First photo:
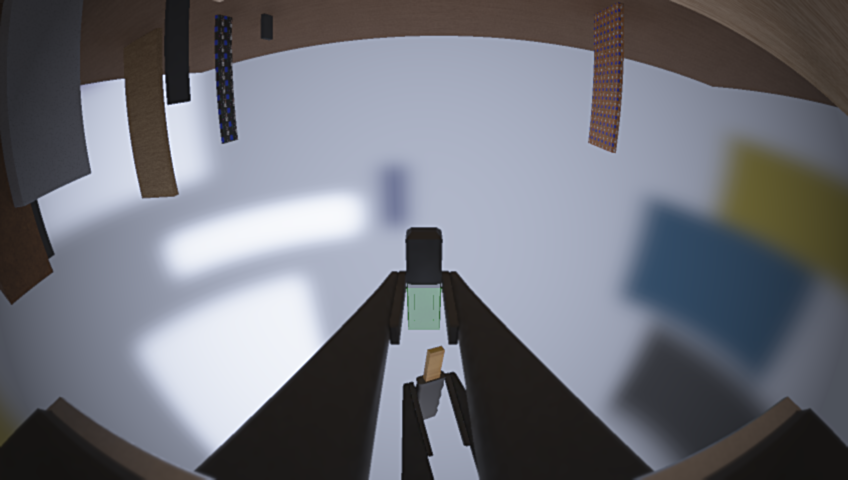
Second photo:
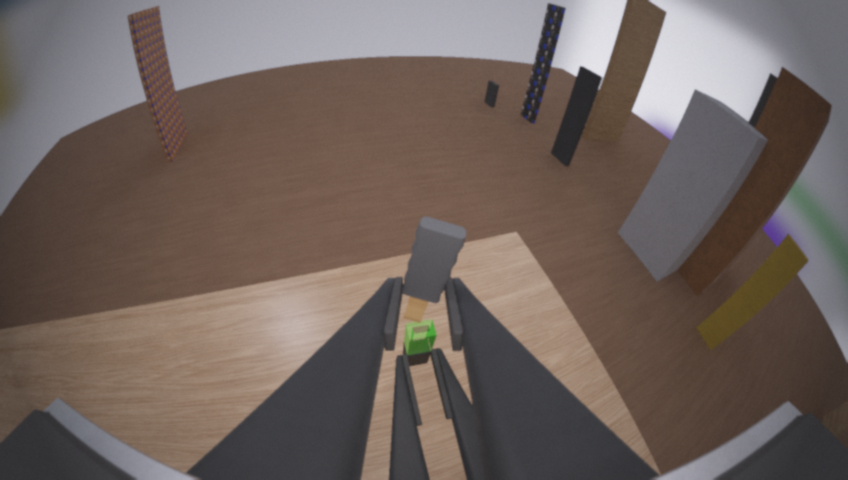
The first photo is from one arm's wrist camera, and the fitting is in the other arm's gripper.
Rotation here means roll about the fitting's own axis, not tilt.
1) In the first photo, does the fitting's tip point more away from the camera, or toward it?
Toward

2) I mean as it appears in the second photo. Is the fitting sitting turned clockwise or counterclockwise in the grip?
Clockwise
